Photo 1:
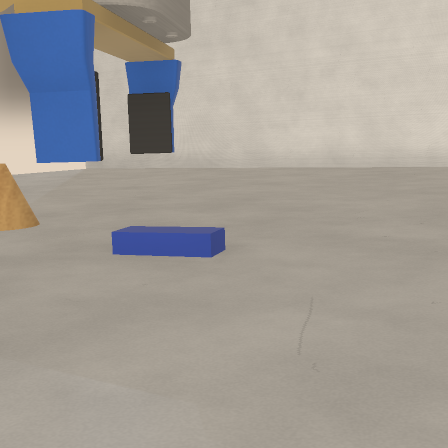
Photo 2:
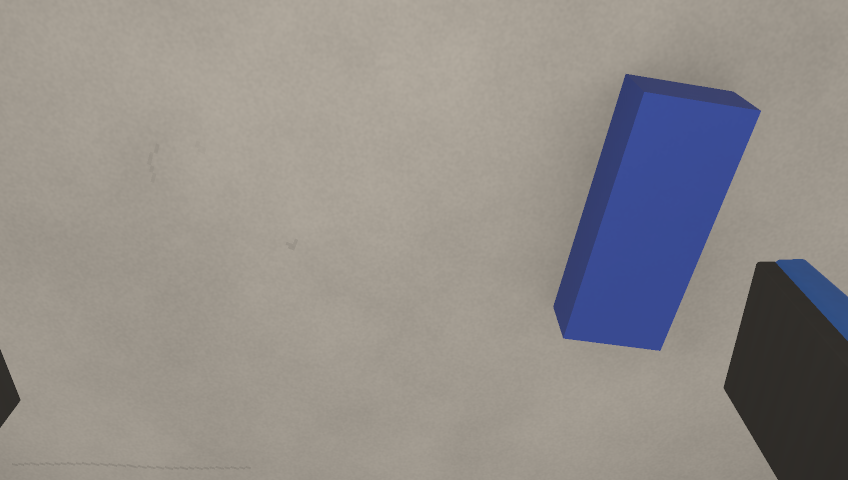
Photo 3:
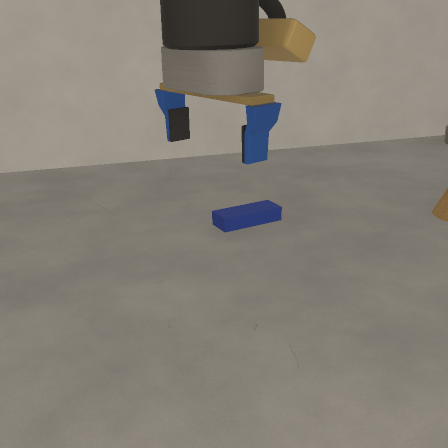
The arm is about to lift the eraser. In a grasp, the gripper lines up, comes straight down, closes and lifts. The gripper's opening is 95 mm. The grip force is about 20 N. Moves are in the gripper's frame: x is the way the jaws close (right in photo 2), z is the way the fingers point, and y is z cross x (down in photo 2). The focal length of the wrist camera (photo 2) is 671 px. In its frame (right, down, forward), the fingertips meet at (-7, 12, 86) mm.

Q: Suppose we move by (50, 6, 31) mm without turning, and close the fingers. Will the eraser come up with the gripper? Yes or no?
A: No
